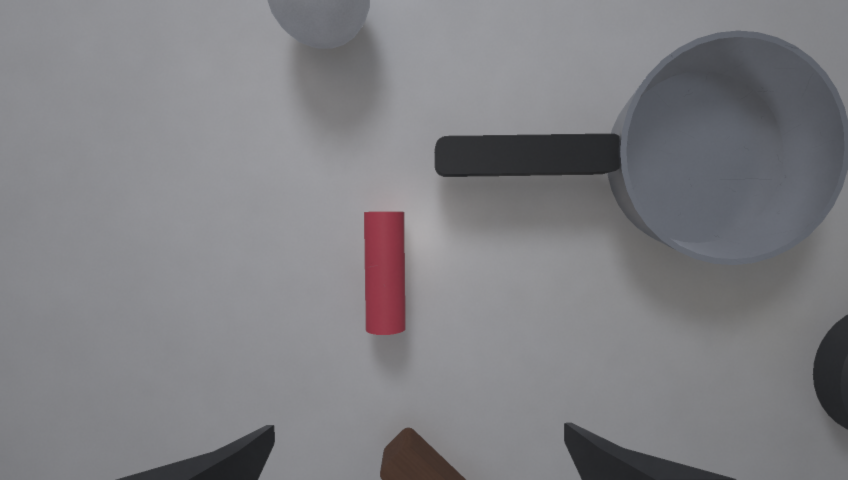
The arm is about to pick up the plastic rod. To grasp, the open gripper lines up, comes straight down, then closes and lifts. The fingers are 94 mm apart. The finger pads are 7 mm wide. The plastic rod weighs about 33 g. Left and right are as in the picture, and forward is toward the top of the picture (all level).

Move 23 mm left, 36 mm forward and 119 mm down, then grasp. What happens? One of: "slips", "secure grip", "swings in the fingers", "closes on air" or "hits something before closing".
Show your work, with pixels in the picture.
Open fingertips: (308, 274) and (456, 273)
Their height above the table: 10 mm
Way in: clear.
The fingers overlap it by 15 mm from their tips.
Width at the pads: 24 mm
Once gripped, the pads press on it head-on.
Weight: about 33 g
Center of mass: (384, 271), 2 mm horizontally from the middle of where it's gripped
The pads can hold that.
Answer: secure grip

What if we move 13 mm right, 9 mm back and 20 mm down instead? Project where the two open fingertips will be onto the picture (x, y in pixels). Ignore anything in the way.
(330, 426) and (577, 424)

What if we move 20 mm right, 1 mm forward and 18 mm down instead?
(346, 404) and (598, 402)

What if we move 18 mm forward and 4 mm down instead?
(277, 374) and (560, 373)
